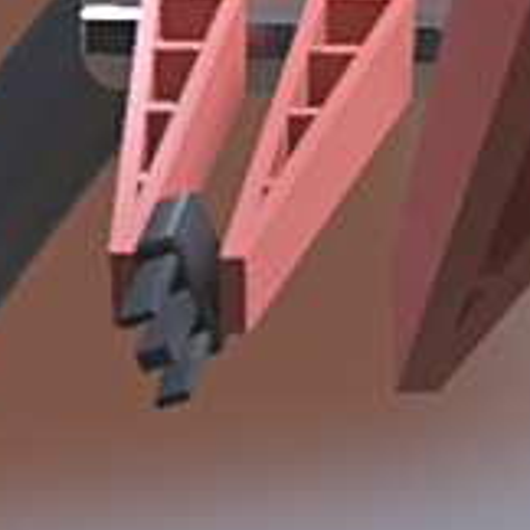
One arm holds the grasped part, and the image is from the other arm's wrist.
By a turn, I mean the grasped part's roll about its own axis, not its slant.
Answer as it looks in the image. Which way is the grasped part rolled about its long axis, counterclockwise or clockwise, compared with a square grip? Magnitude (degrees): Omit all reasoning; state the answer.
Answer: 21 deg counterclockwise

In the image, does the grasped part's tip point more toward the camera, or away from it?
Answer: toward
